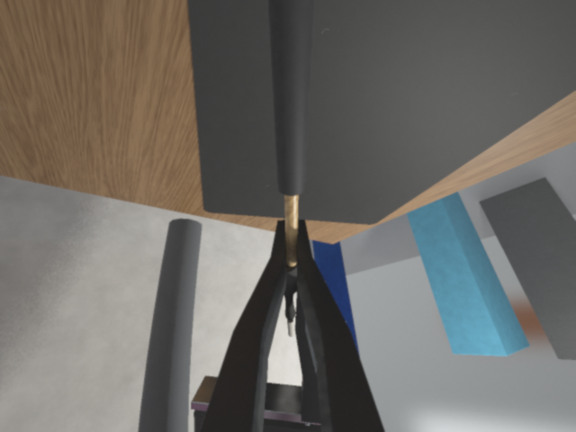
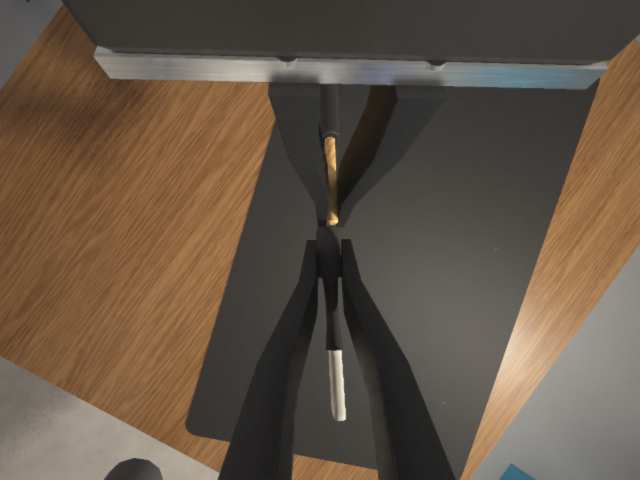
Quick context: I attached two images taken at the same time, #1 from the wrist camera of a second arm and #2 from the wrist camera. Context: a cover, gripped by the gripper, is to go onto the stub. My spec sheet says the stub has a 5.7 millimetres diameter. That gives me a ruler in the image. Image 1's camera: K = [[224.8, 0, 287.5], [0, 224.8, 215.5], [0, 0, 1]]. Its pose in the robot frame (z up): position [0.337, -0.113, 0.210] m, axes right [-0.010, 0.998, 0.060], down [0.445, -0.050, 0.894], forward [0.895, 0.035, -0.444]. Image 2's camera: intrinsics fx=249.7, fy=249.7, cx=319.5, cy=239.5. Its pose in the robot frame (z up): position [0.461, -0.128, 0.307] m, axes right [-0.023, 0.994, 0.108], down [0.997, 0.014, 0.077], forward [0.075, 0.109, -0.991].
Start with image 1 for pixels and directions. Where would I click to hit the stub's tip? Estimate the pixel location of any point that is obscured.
(291, 263)

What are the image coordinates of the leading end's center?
(286, 263)

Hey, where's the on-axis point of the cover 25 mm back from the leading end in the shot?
(288, 287)

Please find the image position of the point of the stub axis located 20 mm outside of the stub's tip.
(291, 281)

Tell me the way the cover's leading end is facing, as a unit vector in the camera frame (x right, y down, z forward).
[-0.04, -0.77, -0.64]

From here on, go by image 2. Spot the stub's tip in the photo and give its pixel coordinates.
(332, 223)

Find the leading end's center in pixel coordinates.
(327, 230)

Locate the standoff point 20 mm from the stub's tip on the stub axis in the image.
(333, 261)

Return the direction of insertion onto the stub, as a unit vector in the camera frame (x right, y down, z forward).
[-0.02, -0.96, 0.27]

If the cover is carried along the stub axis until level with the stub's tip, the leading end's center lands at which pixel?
(327, 224)

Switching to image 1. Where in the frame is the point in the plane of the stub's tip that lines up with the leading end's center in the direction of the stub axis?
(286, 260)

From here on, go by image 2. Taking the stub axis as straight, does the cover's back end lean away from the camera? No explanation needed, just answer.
No

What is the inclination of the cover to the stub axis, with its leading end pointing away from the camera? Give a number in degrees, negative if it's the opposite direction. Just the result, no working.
+3.9

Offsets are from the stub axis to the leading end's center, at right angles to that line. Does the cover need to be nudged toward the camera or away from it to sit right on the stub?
Toward it

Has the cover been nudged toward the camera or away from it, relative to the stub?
Away from it

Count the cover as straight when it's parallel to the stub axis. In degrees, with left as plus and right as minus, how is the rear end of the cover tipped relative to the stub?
-1.9°

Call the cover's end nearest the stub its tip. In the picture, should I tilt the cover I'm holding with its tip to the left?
No
